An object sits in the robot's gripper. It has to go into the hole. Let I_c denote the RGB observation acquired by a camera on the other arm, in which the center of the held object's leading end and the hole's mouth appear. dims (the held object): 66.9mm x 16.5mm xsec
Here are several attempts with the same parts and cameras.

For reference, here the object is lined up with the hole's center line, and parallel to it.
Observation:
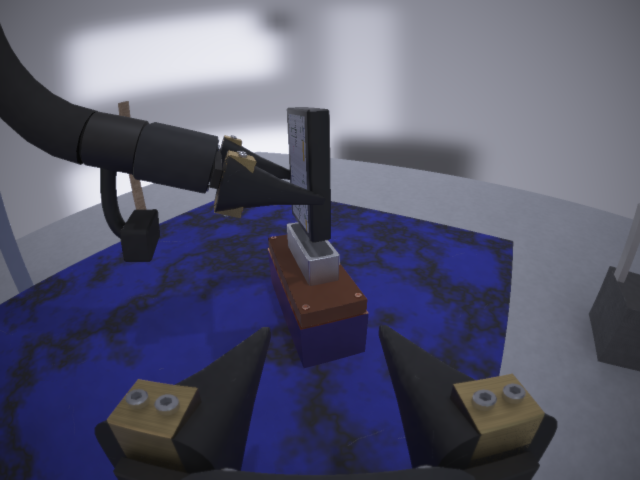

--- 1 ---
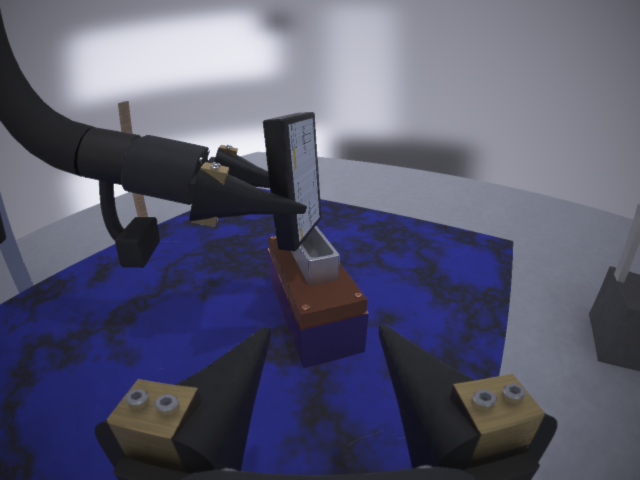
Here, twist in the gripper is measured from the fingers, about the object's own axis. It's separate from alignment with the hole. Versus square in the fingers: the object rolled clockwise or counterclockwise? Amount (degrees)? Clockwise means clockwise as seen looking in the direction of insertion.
Clockwise, 28 degrees
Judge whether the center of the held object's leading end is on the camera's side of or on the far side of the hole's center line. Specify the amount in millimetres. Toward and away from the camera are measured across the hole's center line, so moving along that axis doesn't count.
Camera's side, 3.9 mm
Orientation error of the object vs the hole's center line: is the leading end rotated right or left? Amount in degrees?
Right, 2 degrees
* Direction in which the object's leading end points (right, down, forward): [0.06, 0.89, 0.45]

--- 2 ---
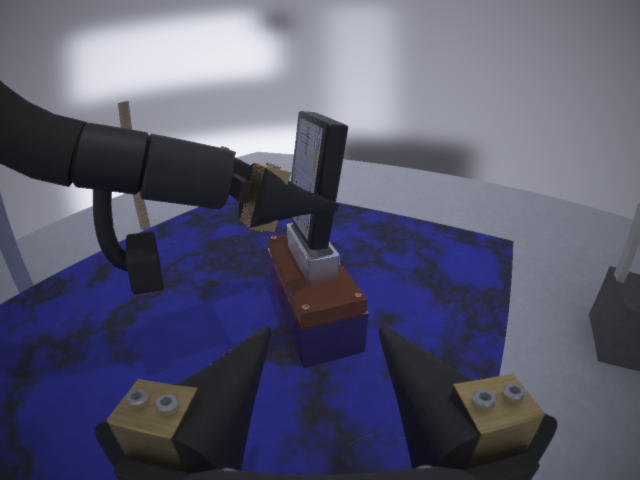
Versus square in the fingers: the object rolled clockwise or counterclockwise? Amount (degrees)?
Clockwise, 11 degrees
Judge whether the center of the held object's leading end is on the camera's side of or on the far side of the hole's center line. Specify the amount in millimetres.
Far side, 3.5 mm
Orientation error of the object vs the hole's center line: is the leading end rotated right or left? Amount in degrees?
Left, 9 degrees
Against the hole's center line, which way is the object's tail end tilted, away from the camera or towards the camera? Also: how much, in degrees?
Towards, 3 degrees
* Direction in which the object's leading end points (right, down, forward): [-0.13, 0.87, 0.48]
